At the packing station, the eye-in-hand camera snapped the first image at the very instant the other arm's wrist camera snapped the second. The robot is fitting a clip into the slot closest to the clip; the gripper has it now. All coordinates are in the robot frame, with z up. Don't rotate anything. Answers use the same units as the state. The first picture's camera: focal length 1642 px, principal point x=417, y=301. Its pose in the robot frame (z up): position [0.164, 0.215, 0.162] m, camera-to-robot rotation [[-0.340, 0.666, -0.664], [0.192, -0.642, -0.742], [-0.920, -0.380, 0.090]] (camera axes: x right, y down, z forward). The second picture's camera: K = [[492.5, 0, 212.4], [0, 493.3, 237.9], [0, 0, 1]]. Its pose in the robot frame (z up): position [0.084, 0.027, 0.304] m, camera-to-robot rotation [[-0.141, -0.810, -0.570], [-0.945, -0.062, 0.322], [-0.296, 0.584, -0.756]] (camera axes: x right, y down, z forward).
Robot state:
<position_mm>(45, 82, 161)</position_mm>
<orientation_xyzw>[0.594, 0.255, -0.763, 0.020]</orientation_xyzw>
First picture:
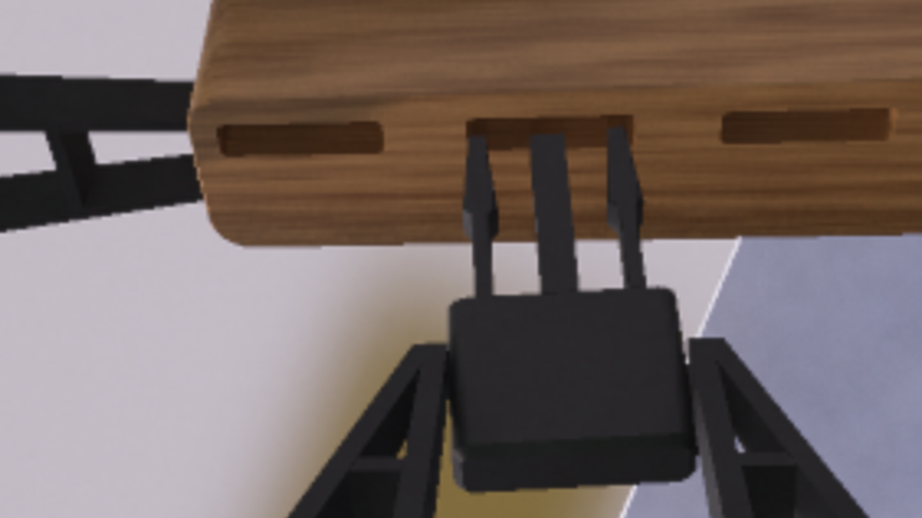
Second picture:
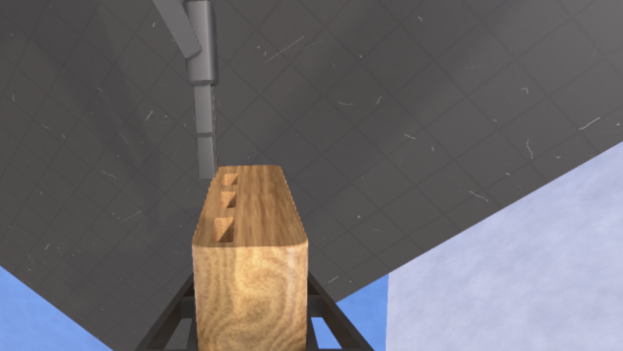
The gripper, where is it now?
(45, 82, 161)
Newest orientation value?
[0.594, 0.255, -0.763, 0.020]
